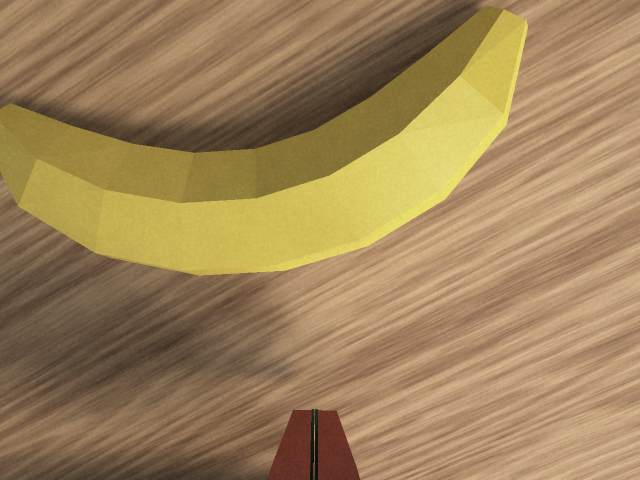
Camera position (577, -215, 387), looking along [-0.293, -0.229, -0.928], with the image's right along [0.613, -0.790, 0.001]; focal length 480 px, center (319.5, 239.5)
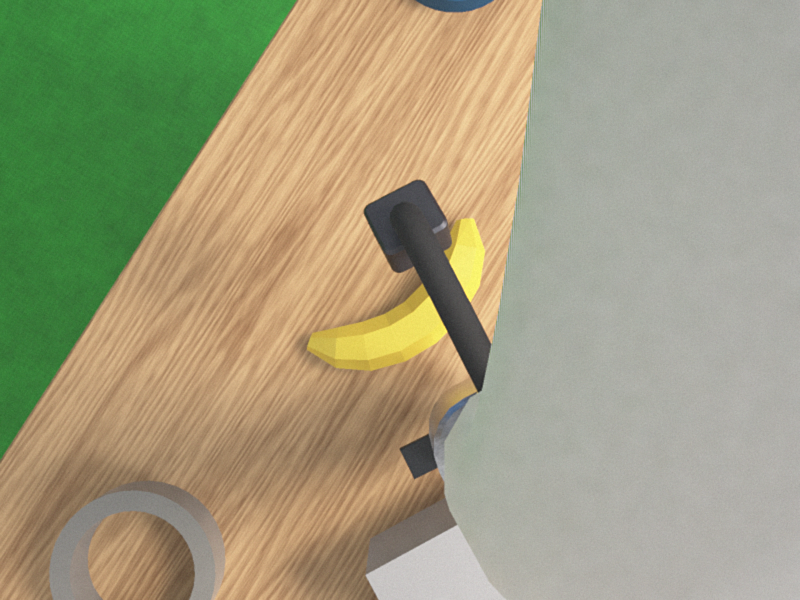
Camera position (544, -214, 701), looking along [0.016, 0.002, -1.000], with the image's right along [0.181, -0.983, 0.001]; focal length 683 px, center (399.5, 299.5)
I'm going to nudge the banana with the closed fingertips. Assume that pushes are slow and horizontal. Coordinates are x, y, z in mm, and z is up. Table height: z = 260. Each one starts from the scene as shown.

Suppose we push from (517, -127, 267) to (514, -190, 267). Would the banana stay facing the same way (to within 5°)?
No.

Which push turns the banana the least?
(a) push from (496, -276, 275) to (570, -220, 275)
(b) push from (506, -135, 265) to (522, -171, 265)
(b)
